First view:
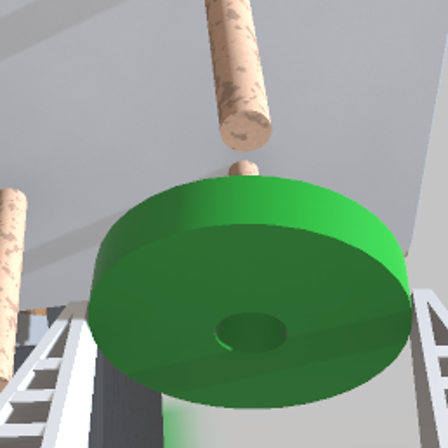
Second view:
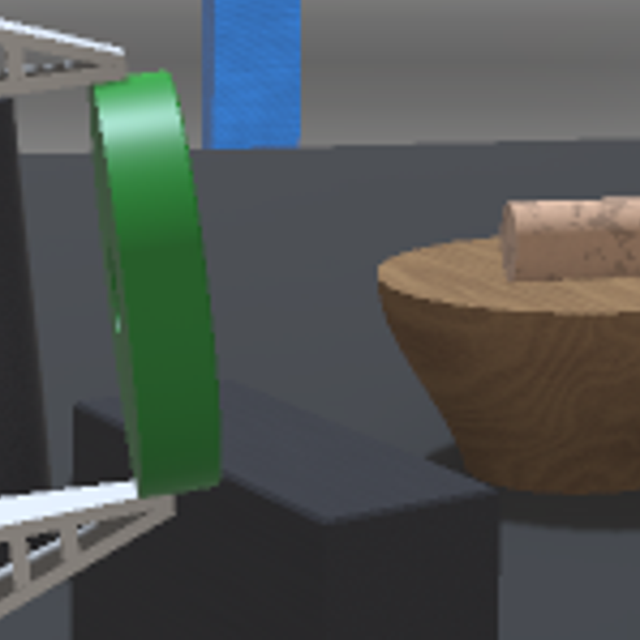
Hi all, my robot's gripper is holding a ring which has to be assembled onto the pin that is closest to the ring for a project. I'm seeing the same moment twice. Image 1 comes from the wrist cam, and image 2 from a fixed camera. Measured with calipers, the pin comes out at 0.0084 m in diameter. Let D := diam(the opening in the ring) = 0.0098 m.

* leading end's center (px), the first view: (251, 288)
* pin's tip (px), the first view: (246, 131)
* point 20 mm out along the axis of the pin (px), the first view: (259, 222)
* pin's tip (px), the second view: (508, 242)
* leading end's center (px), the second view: (192, 276)
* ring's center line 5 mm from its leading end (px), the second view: (141, 284)
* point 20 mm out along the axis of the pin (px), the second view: (316, 249)
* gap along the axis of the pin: 32 mm
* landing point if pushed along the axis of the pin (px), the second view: (507, 264)
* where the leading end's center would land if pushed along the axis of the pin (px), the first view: (231, 131)
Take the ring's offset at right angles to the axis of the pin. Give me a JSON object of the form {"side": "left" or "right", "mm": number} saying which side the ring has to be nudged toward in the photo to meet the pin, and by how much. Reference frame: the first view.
{"side": "right", "mm": 2}
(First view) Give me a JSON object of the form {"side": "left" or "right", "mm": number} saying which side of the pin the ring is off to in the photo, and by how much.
{"side": "left", "mm": 2}
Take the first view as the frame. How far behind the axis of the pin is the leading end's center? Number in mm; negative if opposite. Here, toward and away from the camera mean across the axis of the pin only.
0
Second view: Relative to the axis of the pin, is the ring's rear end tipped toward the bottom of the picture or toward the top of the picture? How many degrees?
down, 6 degrees
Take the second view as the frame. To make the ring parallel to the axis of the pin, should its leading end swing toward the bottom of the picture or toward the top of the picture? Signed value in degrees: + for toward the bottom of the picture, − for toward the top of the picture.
6
